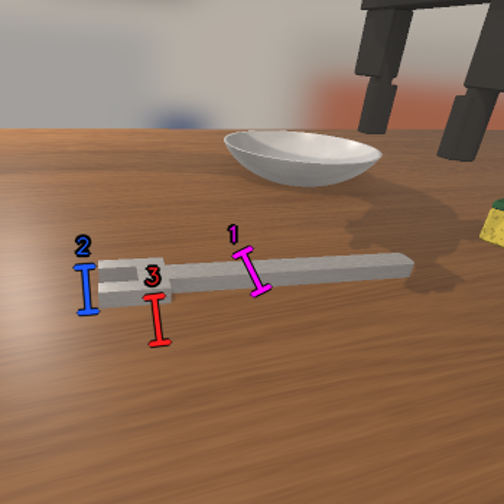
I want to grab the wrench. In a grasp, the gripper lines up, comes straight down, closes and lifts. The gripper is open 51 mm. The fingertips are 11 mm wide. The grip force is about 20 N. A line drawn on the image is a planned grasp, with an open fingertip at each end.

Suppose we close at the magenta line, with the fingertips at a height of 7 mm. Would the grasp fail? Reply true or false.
false
